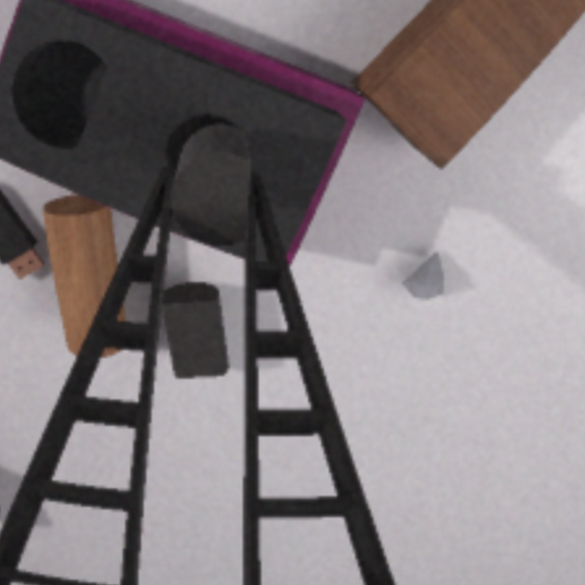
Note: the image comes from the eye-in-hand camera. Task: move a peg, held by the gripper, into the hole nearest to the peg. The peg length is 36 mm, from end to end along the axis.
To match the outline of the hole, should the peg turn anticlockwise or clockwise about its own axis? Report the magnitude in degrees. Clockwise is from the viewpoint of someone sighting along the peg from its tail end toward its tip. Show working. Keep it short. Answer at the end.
Across its tip, its midline runs from (189, 161) to (251, 165)
Matched to the hole, that would run from (191, 152) to (249, 174)
So it's rolled about 18° anticlockwise
Answer: 18° clockwise

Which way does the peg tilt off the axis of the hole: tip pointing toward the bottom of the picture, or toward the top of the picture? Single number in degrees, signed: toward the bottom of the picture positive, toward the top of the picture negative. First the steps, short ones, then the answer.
Tip at (220, 163)
30 mm back along its center line: (220, 192)
If it were straight, that would be at (216, 194)
The difference has a component of 1.7 px toward the top of the picture
At about 3.8 px/mm, that's 1.7 / 3.8 = 0.4 mm
Its tail end leans asin(0.4 / 30) = 1° that way, so its tip points toward the bottom of the picture
Answer: 1

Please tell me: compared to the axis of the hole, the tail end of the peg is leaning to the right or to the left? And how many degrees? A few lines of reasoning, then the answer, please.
Tip at (220, 163)
30 mm back along its center line: (220, 192)
If it were straight, that would be at (216, 194)
The difference has a component of 3.4 px to the right
At about 4.02 px/mm, that's 3.4 / 4.02 = 0.8 mm
Its tail end leans asin(0.8 / 30) = 2° that way, so its tip points to the left
Answer: 2° right

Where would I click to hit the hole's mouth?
(208, 154)

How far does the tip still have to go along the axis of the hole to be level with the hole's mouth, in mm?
Can't tell exactly from nearly end-on: about 1 to 21 mm. A look from the side would settle it.

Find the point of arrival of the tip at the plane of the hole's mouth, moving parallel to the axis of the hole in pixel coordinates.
(221, 155)
